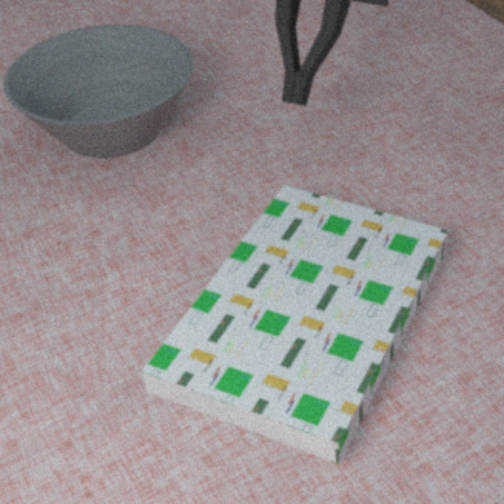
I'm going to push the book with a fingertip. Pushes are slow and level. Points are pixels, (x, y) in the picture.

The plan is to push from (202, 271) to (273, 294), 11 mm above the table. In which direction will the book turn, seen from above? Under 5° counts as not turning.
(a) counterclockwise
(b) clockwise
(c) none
c
